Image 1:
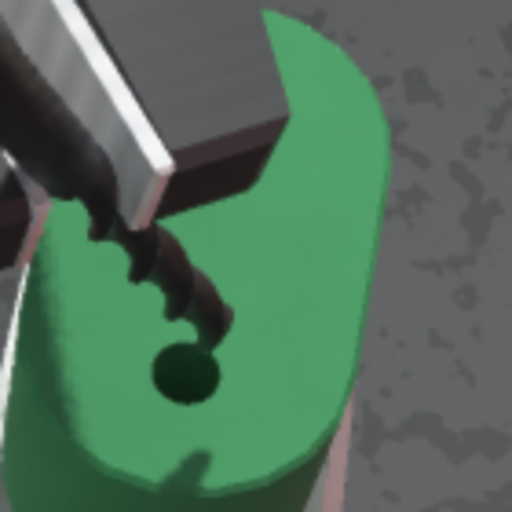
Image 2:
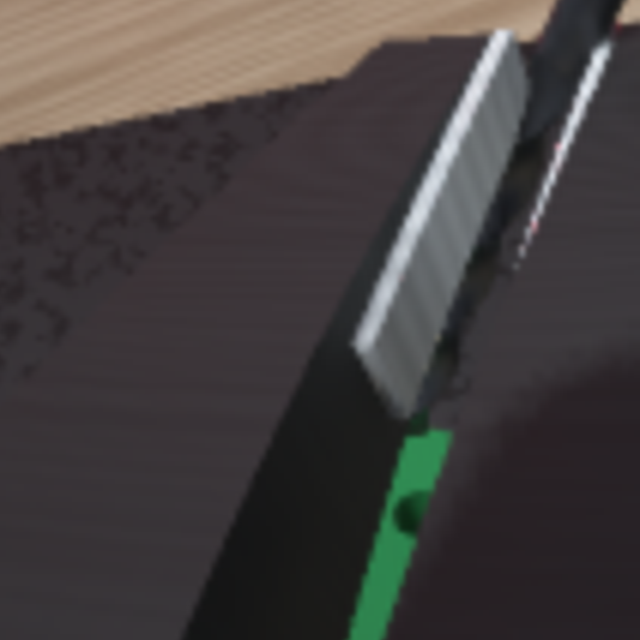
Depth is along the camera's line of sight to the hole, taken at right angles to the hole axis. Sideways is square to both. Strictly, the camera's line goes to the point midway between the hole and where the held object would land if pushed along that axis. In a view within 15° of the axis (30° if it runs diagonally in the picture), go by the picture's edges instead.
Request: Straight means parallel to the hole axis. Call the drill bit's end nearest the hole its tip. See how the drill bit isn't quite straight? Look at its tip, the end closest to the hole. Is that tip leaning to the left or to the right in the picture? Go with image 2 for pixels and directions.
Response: Left
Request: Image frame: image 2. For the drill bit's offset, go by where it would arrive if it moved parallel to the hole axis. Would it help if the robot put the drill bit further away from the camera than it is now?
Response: No
